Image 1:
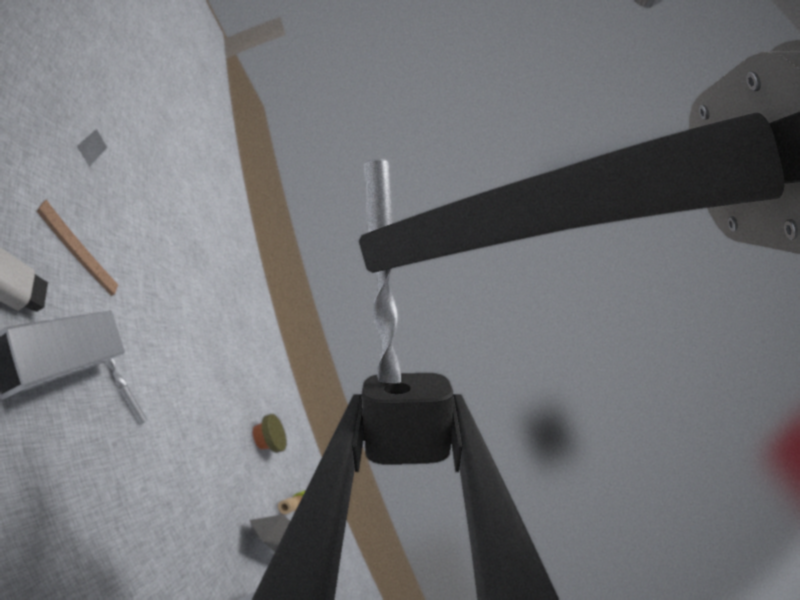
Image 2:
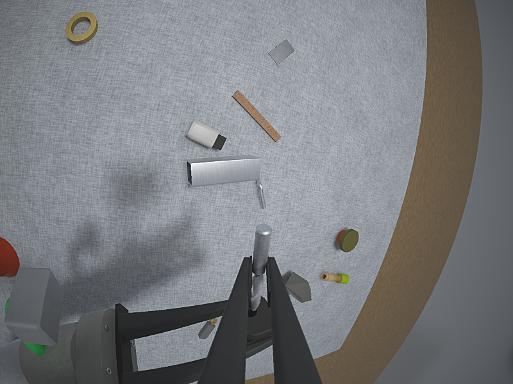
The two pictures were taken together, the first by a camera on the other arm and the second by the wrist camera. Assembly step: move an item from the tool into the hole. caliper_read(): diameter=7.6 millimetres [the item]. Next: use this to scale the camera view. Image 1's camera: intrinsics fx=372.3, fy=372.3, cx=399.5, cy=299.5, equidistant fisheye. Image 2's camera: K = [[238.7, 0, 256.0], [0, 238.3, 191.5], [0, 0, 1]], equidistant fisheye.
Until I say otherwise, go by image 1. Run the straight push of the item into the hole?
No. Tilt the item's back end 2.5 degrees right and 4.7 degrees toward the camera, pivoting on its leading end. Shift the item 2.4 mm right and 2.9 mm toward the camera. Then push it straight in.
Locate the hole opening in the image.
(397, 388)
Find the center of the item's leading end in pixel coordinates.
(389, 381)
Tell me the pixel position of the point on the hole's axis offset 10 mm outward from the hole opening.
(396, 358)
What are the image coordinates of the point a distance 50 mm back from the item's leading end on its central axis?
(379, 220)
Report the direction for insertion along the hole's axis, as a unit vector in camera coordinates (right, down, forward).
[0.01, 0.98, 0.19]
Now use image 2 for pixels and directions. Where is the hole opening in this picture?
(250, 311)
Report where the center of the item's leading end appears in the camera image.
(253, 306)
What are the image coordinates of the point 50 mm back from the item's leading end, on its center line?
(260, 255)
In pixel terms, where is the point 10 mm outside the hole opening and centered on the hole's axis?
(250, 304)
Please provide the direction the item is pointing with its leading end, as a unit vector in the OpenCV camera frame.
[-0.08, 0.85, 0.51]
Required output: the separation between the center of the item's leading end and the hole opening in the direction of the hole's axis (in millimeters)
1.2 mm
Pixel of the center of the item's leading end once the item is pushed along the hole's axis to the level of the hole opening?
(253, 307)
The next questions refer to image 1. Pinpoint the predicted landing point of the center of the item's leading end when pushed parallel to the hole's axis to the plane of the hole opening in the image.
(389, 384)
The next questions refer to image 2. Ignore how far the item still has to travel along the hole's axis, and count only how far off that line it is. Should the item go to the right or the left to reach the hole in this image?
The left
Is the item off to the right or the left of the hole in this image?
The right
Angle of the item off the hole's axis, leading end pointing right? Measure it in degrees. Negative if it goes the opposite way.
-3.4
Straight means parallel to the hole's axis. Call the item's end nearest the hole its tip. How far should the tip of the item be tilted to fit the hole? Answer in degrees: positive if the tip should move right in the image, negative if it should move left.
+3.4°
